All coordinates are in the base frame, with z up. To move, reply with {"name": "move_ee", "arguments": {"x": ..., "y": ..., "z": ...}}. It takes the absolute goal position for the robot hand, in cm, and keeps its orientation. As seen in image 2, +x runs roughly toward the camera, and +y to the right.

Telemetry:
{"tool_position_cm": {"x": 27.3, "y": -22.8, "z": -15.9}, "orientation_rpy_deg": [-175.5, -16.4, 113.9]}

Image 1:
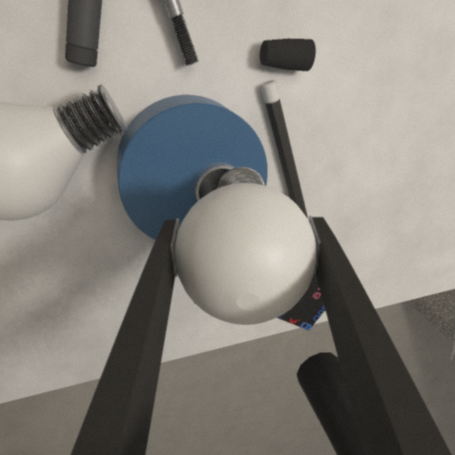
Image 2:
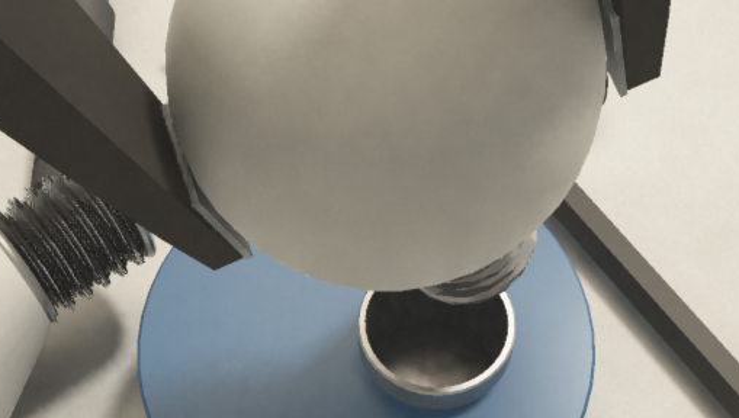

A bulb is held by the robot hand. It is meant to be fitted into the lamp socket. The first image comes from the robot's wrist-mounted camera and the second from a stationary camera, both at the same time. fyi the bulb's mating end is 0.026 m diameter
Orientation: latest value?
[-175.5, -16.4, 113.9]
